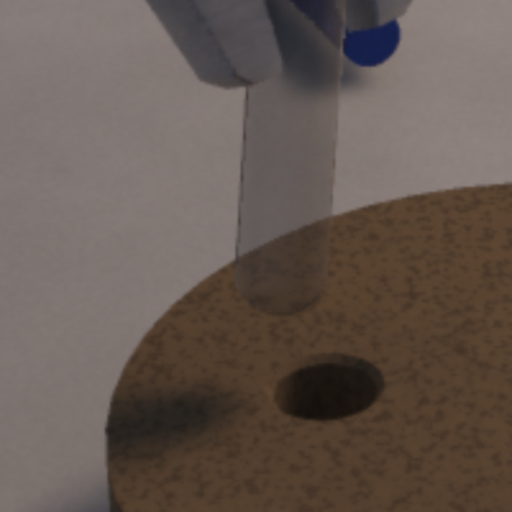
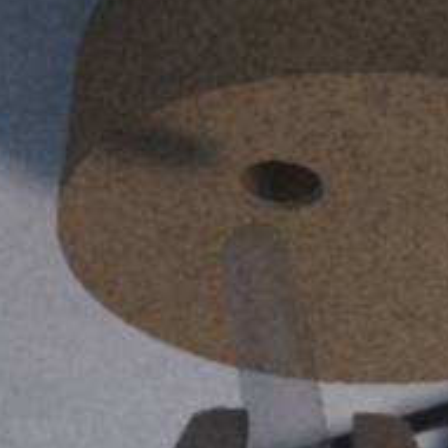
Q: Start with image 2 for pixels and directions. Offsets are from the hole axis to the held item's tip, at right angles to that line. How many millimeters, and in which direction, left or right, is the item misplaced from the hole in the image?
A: 3 mm, left
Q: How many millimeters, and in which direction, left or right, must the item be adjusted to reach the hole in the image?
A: 3 mm, right
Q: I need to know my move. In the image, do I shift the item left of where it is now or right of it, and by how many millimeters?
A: Right of it, 3 mm
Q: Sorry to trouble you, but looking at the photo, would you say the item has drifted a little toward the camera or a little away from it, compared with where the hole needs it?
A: toward
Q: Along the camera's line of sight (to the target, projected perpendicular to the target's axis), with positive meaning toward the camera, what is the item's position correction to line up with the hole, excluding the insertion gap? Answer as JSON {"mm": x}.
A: {"mm": -3}
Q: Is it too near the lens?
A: Yes
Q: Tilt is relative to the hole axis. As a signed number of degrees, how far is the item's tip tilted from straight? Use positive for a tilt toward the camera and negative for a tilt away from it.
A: -3°
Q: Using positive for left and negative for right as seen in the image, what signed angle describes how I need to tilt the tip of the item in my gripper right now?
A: -11°
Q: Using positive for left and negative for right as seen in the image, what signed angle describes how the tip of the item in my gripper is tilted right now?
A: 11°
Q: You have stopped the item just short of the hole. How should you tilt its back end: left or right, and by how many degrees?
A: Left, 11°
